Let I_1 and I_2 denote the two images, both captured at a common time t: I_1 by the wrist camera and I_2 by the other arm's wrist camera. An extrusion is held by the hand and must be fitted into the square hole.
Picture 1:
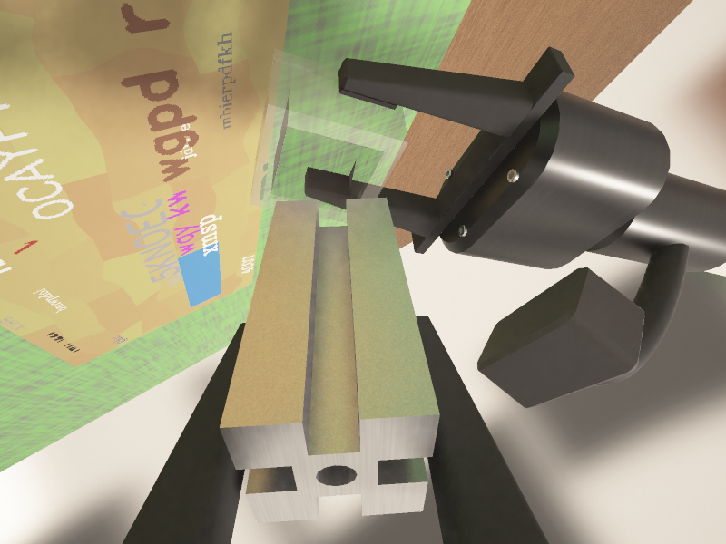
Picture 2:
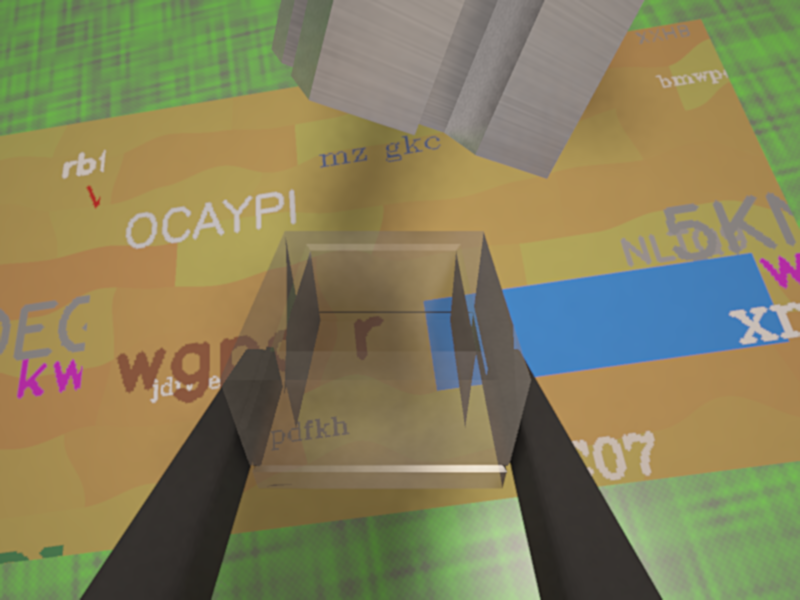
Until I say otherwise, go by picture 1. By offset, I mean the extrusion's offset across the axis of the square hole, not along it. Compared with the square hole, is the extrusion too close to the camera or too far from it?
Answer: Too close
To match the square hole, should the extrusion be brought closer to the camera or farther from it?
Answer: Farther
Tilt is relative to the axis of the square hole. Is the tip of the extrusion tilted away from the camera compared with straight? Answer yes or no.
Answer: yes
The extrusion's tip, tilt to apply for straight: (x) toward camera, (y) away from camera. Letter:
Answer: x
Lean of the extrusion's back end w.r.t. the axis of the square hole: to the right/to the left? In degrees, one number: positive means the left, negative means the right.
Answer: +1
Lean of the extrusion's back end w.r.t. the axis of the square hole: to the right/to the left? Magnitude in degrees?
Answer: Left, 1 degree
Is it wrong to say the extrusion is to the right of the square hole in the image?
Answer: No
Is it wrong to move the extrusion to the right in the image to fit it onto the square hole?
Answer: Yes
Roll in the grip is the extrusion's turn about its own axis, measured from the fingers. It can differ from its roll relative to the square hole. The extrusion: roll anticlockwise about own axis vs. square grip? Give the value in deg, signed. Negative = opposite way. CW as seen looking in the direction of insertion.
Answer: 0
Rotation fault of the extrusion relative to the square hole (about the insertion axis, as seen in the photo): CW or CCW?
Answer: CCW
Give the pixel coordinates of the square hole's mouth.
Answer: (322, 175)
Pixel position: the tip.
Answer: (334, 245)
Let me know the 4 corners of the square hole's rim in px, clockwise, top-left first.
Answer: (287, 129), (380, 153), (350, 212), (270, 196)
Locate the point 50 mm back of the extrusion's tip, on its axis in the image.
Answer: (335, 384)
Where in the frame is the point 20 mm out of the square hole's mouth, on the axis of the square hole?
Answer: (322, 221)
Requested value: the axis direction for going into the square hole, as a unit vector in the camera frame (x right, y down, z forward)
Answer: [-0.05, -0.85, 0.53]
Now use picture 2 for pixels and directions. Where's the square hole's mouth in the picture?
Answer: (380, 289)
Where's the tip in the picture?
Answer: (399, 109)
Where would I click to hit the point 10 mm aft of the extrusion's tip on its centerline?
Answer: (428, 25)
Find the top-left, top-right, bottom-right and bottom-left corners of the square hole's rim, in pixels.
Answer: (310, 246), (456, 246), (476, 347), (277, 347)
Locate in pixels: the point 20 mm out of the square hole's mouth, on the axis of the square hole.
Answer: (377, 182)
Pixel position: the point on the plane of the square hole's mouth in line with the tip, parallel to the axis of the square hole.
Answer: (399, 298)
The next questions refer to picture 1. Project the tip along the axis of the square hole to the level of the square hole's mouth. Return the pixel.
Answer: (333, 170)
